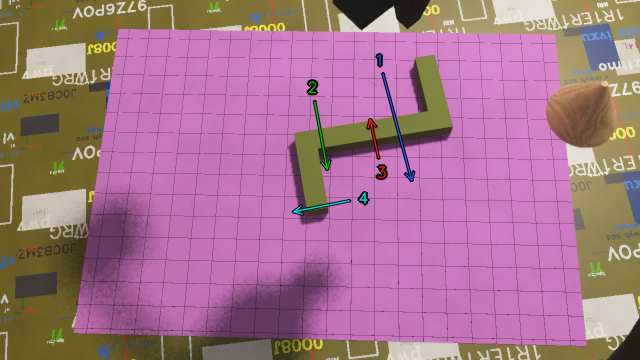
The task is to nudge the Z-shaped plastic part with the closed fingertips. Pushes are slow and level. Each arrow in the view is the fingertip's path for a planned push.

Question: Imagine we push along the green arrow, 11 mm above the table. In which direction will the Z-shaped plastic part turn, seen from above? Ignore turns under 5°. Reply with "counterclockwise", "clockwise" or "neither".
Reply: counterclockwise
